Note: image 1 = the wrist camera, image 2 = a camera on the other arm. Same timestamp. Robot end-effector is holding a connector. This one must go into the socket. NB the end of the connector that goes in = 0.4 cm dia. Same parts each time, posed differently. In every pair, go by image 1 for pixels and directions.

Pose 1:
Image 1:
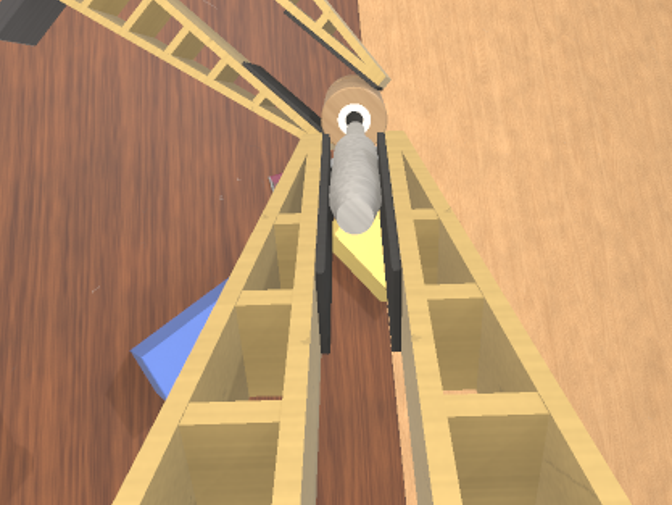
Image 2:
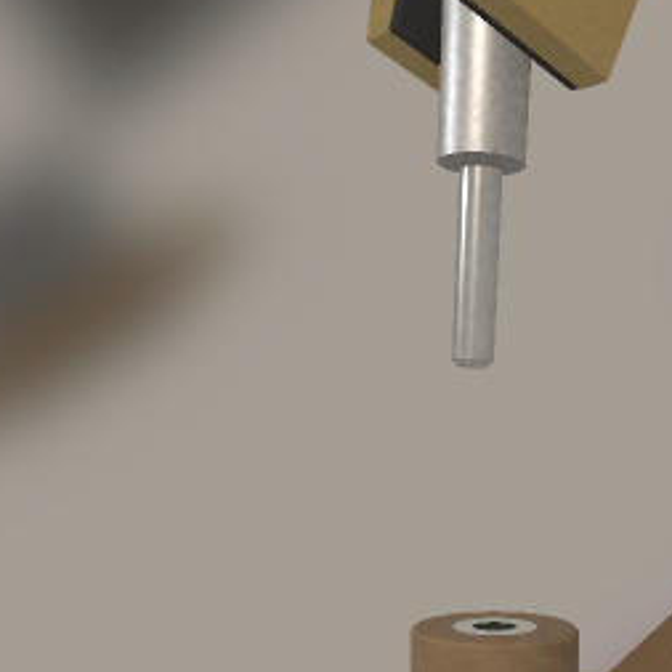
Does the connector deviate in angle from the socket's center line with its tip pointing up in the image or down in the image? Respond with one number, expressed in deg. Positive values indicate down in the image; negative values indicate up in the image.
-3
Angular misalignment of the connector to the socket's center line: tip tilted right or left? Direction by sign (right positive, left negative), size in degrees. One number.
1
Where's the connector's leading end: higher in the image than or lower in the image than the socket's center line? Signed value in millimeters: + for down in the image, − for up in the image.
-2.9
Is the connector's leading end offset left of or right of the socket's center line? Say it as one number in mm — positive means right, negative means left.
0.0
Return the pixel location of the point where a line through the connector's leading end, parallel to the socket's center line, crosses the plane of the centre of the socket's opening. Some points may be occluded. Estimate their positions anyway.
[354, 109]

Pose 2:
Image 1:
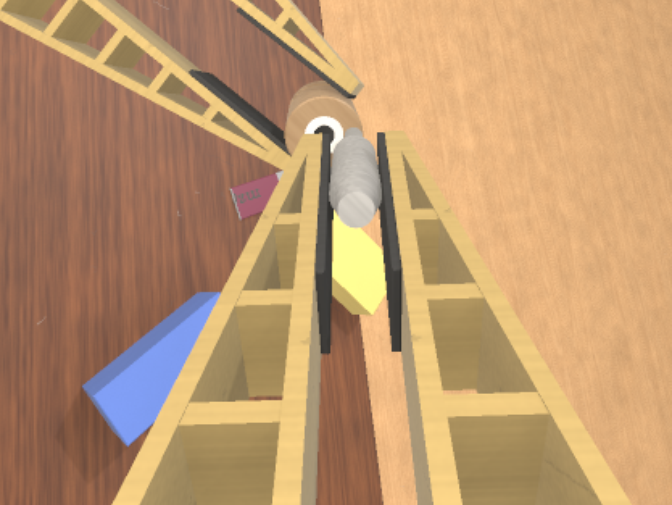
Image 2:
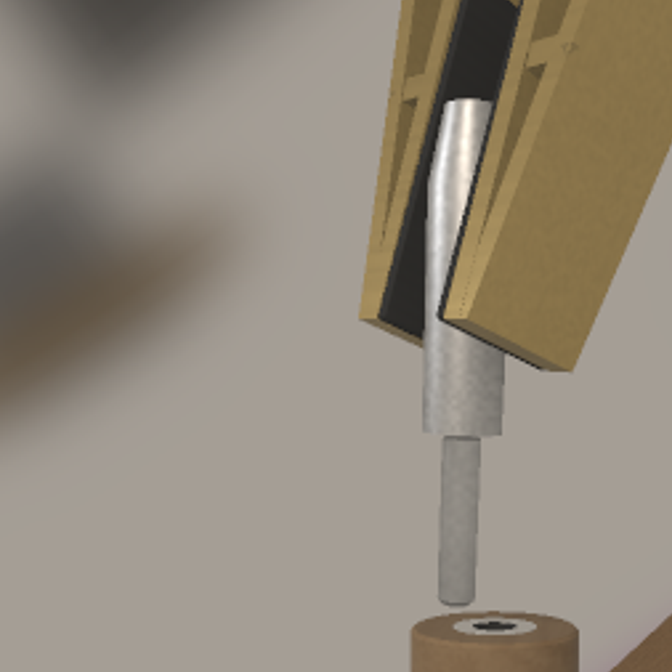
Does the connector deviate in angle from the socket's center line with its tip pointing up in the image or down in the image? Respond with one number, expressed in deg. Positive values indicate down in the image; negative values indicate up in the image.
0
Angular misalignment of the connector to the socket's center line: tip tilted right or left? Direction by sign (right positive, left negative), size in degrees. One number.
4
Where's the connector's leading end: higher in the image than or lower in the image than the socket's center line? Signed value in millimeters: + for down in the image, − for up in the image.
-0.2
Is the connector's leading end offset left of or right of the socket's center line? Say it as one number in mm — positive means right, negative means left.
6.4
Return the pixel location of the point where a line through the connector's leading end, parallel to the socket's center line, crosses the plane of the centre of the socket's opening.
[353, 134]

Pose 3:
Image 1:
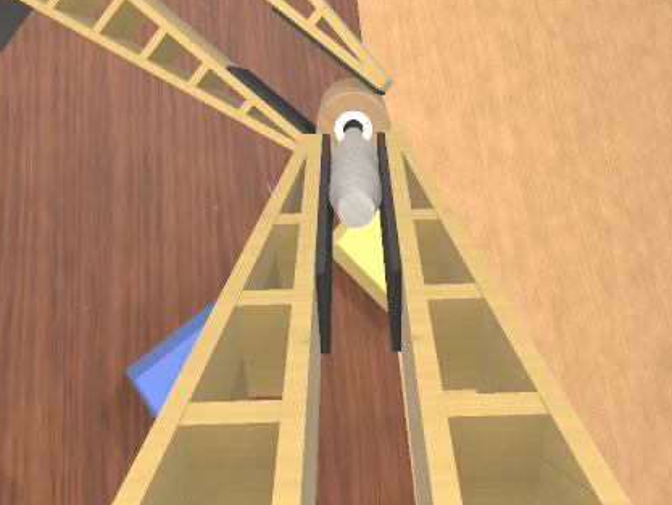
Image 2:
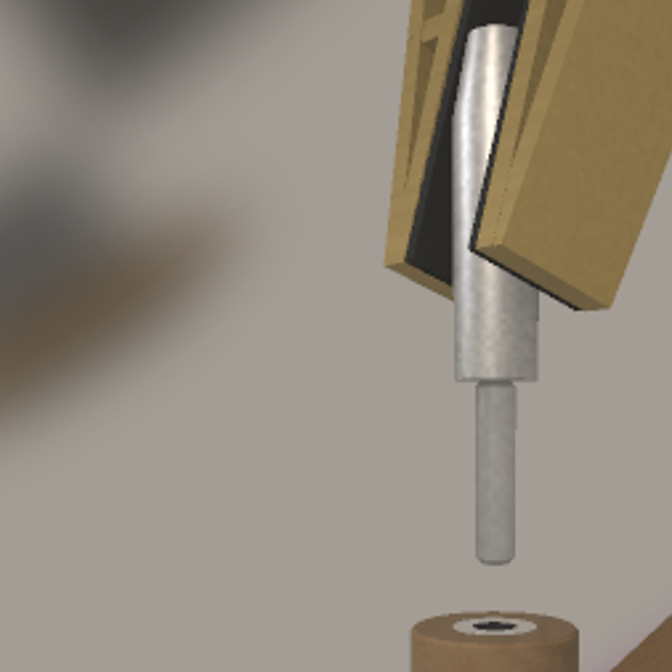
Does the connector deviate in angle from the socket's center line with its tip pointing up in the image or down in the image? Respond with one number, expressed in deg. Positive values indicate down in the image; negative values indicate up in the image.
0
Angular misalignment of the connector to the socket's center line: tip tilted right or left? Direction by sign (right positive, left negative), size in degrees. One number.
0
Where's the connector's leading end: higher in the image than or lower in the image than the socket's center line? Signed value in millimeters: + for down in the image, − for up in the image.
0.0
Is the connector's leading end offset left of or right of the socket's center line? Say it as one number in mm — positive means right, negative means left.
0.0
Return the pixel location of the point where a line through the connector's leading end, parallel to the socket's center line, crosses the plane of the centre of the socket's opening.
[353, 129]

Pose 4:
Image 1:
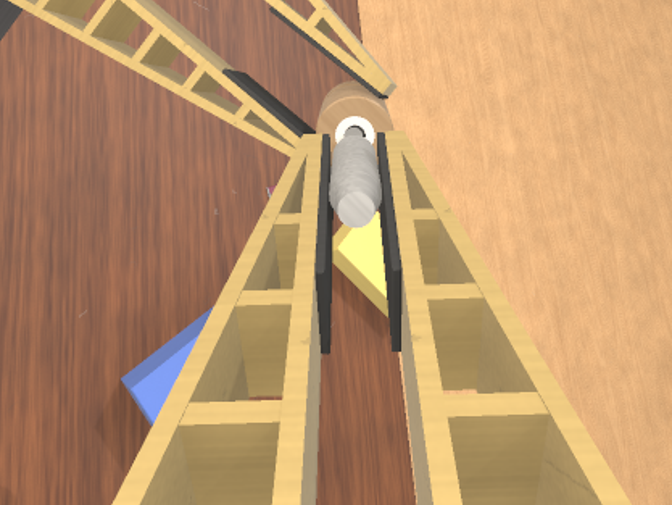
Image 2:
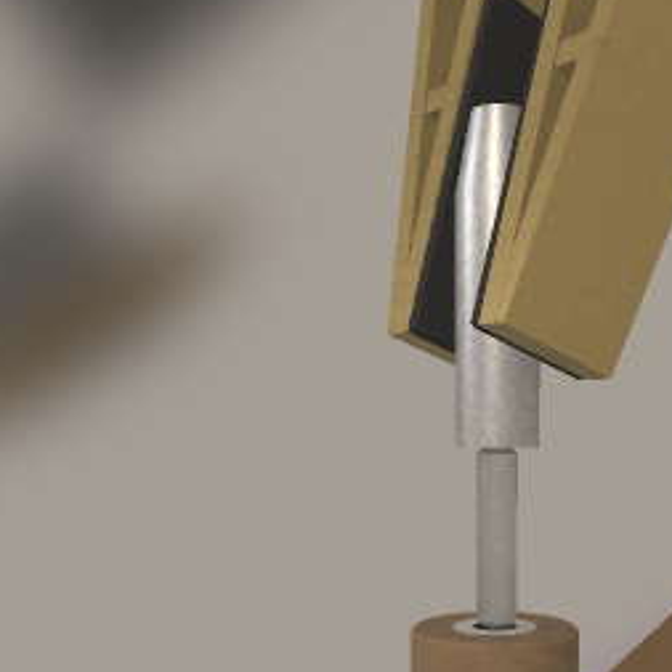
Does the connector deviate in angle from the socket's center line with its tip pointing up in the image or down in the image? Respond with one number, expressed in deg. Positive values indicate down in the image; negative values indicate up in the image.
0
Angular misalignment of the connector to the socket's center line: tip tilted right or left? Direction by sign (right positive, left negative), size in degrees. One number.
0
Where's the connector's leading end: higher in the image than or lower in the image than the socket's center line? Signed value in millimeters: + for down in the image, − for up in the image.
0.0
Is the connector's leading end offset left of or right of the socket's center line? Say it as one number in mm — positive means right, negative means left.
-0.3
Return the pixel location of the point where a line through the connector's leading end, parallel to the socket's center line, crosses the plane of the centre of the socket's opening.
[353, 135]

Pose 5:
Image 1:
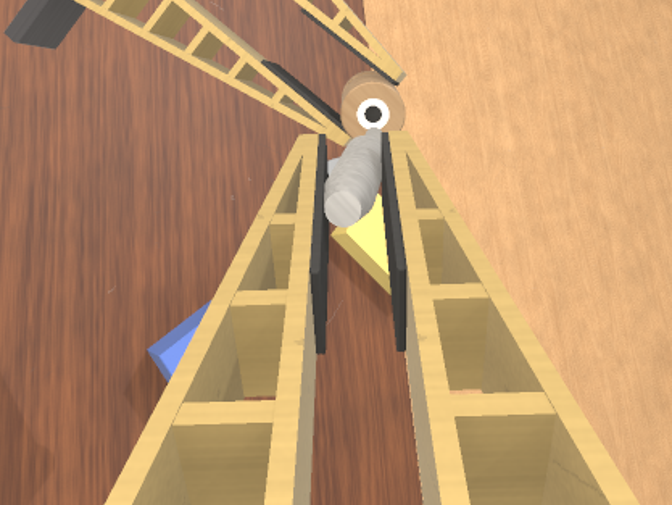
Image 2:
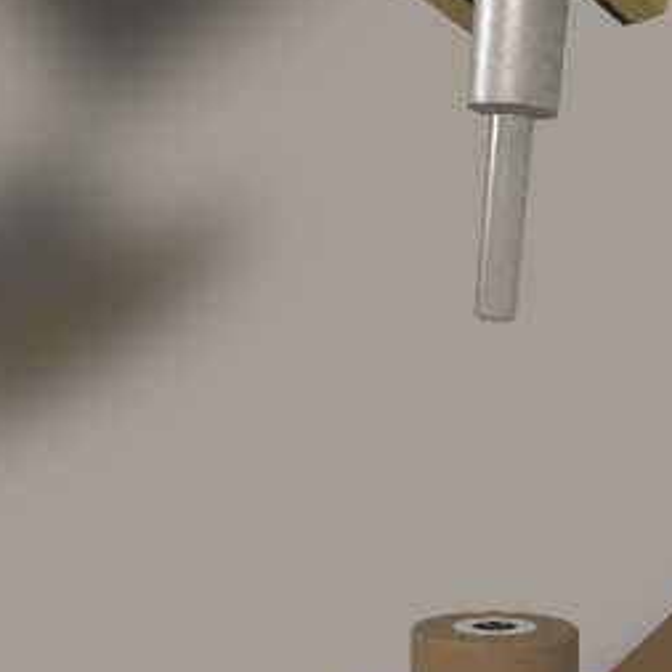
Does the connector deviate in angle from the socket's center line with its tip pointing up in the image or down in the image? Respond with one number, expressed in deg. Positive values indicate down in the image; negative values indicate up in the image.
0
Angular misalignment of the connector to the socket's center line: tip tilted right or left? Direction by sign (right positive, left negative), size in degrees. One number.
8
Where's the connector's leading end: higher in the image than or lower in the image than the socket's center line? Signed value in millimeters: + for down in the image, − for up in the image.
-0.9
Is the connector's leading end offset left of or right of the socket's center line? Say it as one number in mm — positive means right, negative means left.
-0.9
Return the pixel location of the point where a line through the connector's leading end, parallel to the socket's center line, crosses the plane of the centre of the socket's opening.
[369, 111]

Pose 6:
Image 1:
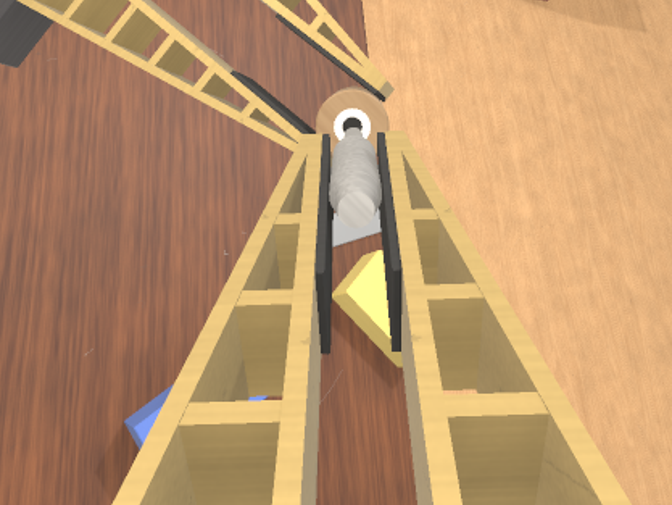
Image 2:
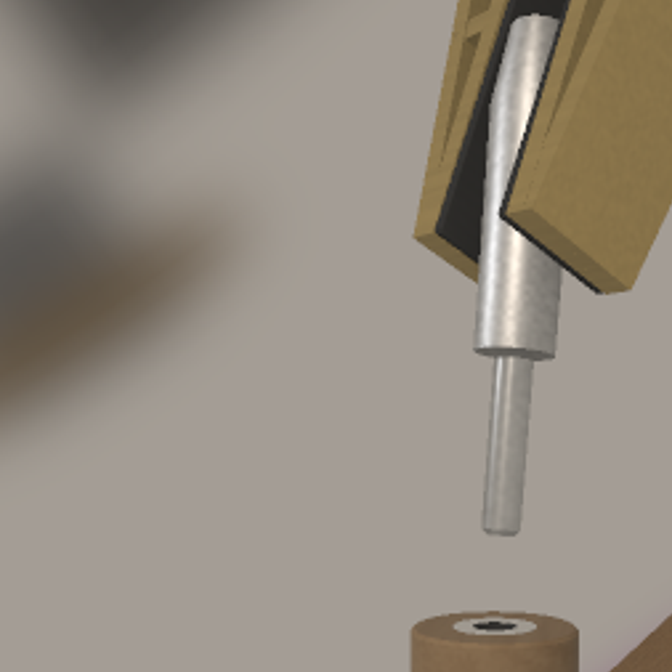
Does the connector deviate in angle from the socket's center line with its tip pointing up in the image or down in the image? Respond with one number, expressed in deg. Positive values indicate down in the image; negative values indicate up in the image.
-6
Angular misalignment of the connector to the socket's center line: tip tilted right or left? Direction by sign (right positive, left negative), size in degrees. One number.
-1
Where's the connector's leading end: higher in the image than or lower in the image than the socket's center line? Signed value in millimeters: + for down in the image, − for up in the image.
1.0
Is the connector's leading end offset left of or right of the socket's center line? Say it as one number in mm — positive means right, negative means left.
0.4
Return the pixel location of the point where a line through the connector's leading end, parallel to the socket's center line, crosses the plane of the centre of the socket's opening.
[354, 131]
